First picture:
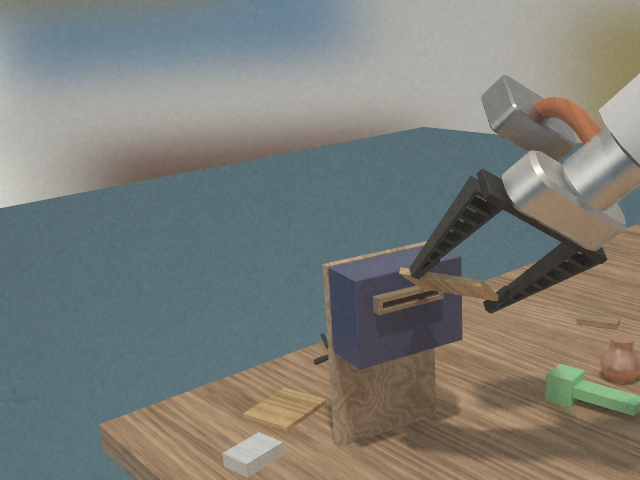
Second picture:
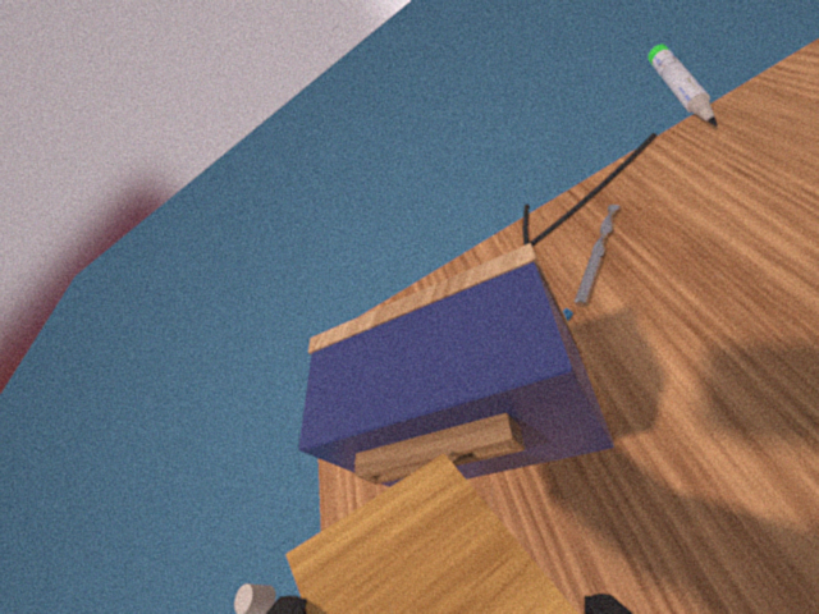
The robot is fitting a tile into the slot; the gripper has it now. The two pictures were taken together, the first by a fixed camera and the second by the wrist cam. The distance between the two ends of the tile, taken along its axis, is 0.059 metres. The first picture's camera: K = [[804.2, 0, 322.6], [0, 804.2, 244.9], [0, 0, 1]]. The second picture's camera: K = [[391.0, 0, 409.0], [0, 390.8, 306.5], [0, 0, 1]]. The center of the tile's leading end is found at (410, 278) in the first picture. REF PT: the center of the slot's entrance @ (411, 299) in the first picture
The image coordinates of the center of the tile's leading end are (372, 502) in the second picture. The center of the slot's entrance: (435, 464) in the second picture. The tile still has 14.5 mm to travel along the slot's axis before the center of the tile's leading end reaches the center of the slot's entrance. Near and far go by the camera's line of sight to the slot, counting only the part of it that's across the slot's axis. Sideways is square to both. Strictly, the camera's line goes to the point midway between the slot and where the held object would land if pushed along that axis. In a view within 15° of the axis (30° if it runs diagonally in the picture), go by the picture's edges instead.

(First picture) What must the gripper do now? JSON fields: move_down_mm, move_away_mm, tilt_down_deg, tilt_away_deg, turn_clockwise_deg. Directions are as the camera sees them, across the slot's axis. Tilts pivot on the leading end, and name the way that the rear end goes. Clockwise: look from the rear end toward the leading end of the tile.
{"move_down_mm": 13.6, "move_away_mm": 20.6, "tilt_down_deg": 15, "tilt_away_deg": -31, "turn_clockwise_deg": -32}
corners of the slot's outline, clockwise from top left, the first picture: (383, 303), (439, 288), (439, 294), (383, 309)
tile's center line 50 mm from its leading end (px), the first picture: (477, 289)
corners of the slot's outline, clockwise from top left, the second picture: (370, 477), (504, 445), (509, 449), (378, 480)
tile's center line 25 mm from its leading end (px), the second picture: (422, 587)
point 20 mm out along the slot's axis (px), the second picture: (441, 531)
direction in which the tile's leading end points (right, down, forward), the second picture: [-0.55, -0.46, 0.70]
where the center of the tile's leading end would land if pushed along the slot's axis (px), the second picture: (373, 451)
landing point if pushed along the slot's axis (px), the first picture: (400, 273)
